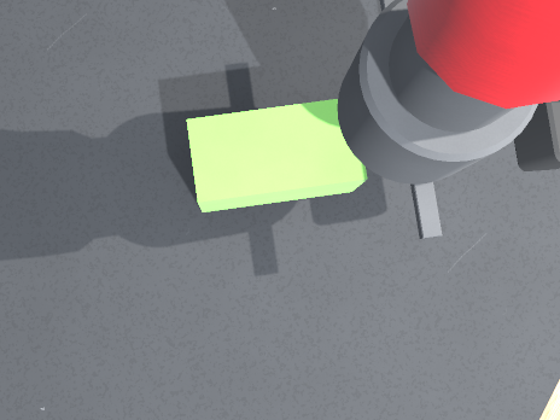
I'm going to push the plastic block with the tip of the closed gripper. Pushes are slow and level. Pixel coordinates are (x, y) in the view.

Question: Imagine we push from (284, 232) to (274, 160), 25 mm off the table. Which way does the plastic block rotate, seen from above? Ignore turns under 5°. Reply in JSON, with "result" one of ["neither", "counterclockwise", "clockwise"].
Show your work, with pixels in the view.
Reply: In the view, it goes mostly up.
The center of mass is at (274, 157).
The push's line passes through the center of mass.
Pushing up, through the center of mass, slides it with almost no turn.
Answer: {"result": "neither"}
